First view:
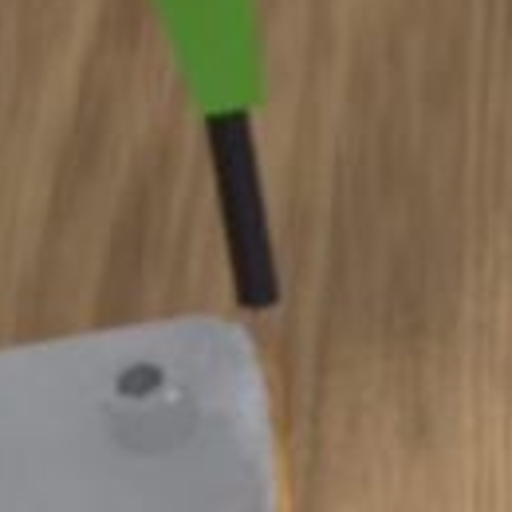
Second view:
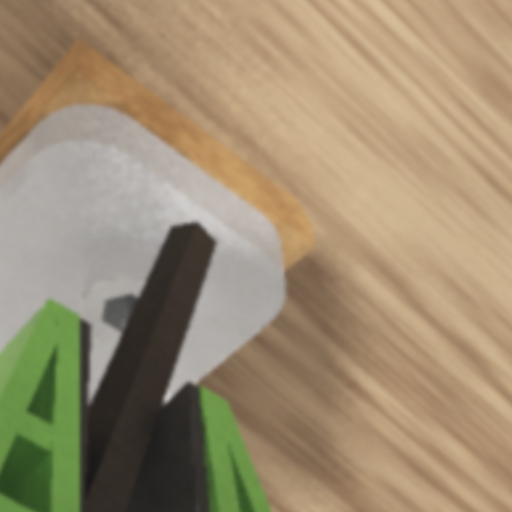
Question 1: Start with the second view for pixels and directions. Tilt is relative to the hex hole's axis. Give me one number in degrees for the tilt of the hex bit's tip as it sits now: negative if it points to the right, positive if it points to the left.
-10°
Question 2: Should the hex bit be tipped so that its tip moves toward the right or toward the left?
Its tip should move toward the left.
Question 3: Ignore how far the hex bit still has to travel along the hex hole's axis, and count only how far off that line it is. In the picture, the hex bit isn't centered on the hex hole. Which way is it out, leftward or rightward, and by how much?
Rightward, 8 mm
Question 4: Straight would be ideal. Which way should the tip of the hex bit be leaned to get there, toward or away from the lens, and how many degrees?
Toward the lens, 14°
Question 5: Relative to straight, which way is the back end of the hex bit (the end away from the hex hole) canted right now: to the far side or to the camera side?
Camera side
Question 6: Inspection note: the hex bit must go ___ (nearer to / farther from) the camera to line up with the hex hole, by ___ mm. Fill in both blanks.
Farther from, 19 mm
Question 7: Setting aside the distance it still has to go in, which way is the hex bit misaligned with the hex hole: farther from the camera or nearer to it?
Nearer
